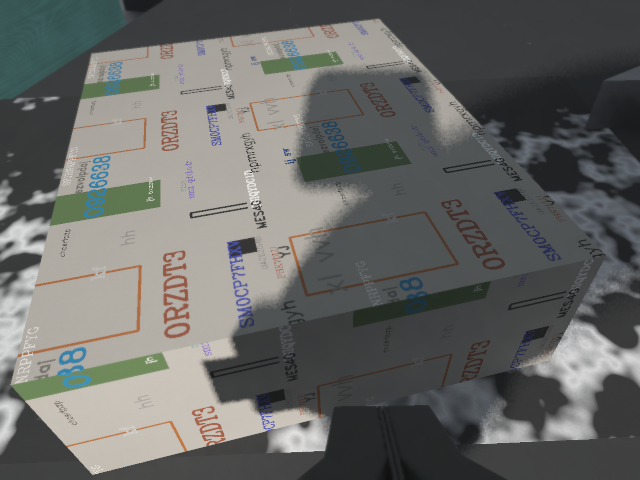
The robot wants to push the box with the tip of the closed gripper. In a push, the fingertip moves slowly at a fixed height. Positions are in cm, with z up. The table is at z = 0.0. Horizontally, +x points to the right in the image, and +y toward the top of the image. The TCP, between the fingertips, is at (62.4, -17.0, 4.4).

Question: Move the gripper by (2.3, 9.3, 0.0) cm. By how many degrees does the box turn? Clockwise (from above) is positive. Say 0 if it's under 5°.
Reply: -19

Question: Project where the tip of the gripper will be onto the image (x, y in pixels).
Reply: (424, 181)

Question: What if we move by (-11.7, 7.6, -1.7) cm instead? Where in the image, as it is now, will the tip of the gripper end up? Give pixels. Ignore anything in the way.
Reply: (26, 257)

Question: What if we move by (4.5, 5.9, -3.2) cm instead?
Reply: (493, 312)

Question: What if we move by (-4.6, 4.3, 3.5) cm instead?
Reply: (170, 195)
